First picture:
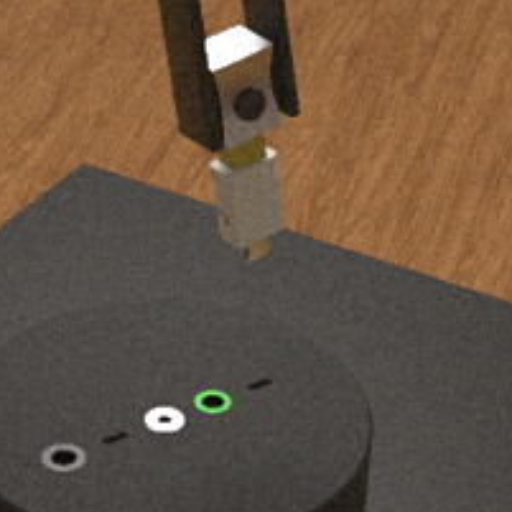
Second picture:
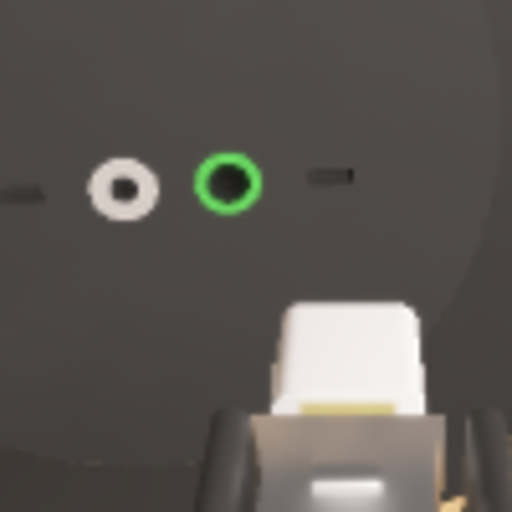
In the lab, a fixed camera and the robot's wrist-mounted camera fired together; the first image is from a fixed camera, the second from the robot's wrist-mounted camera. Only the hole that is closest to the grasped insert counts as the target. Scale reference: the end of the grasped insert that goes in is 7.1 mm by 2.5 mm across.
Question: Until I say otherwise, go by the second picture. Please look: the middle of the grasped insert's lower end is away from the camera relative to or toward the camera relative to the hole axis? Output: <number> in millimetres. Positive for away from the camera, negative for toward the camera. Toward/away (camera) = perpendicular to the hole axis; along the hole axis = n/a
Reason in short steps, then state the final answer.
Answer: The second picture: tip at (350, 316), hole at (330, 177)
The first picture: tip at (257, 255), hole at (259, 384)
Let g be the gap along the axis, d the offset away from the second picture's camera, and s the offset to the right in the second picture
s ≈ -2.9 mm
In the second picture it looks 17.6 mm out along the axis: 0.44 g + 0.9 d + 0.01 s = 17.6
In the first picture it looks 34.5 mm out along the axis: 0.82 g - 0.35 d + 0.45 s = 34.5
Solving: g = 43.0 mm, d = -1.5 mm
Final answer: -1.5

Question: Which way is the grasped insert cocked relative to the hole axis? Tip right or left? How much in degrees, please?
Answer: Right, 7°

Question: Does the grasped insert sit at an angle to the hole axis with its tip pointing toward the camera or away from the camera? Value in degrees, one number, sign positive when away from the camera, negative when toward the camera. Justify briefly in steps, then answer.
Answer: Tip at (350, 316)
30 mm back along its center line: (348, 432)
If it were straight, that would be at (389, 455)
The difference has a component of 30.9 px toward the camera
At about 7.1 px/mm, that's 30.9 / 7.1 = 4.4 mm
Its rear end leans asin(4.4 / 30) = 8° that way, so its tip points away from the camera
Final answer: 8
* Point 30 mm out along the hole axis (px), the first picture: (266, 294)
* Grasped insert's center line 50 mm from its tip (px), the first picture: (233, 95)
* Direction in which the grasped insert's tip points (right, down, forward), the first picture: [0.11, 0.92, 0.38]
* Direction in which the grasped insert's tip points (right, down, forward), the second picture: [0.00, -0.52, 0.85]
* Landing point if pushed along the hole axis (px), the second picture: (309, 174)
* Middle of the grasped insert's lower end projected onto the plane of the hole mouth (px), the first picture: (248, 386)
